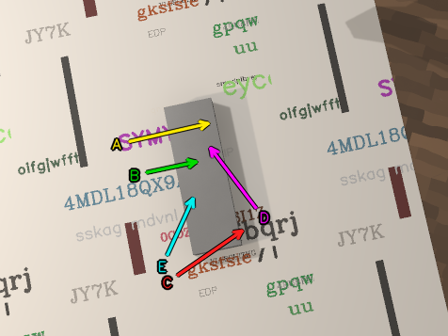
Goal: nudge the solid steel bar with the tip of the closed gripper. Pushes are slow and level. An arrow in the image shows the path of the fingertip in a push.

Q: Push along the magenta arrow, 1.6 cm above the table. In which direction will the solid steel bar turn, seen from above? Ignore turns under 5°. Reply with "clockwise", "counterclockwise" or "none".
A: counterclockwise
